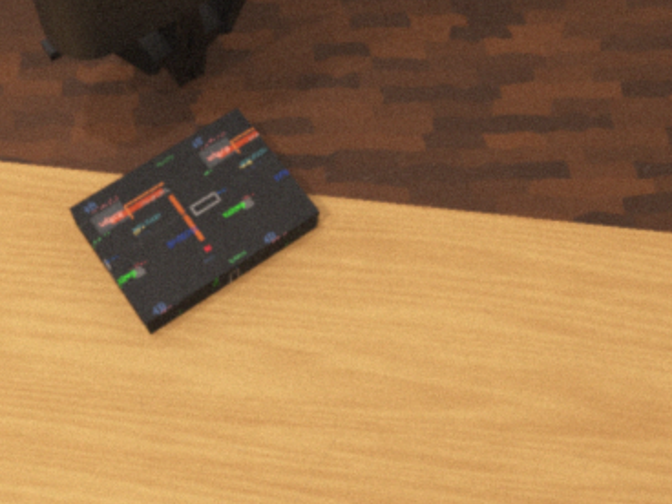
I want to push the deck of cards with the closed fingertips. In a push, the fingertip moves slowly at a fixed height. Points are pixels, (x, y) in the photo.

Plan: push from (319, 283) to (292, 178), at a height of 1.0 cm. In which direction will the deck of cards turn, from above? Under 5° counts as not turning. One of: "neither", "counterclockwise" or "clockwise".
counterclockwise
